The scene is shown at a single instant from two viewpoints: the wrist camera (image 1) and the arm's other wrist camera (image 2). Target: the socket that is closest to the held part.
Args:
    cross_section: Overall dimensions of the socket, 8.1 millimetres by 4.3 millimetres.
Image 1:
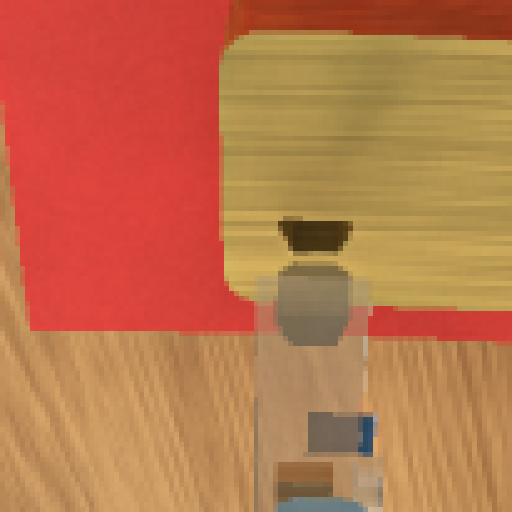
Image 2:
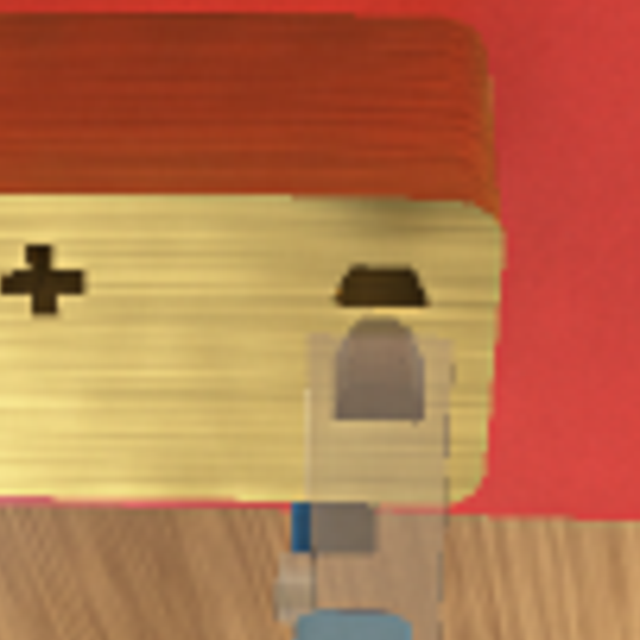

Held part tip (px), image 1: (315, 271)
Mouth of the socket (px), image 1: (315, 237)
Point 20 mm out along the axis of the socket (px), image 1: (310, 350)
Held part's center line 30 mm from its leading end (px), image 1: (305, 463)
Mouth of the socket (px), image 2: (381, 287)
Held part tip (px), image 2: (379, 327)
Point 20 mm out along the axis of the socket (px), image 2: (379, 429)
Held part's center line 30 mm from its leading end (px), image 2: (376, 567)
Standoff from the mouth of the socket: 6.3 mm
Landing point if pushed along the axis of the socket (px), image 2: (380, 286)
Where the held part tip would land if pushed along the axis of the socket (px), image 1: (316, 238)

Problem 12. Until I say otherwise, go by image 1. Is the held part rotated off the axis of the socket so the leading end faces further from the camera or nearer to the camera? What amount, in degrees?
0°

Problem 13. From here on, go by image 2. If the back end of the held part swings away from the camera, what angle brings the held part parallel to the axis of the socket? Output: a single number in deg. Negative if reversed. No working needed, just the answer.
0
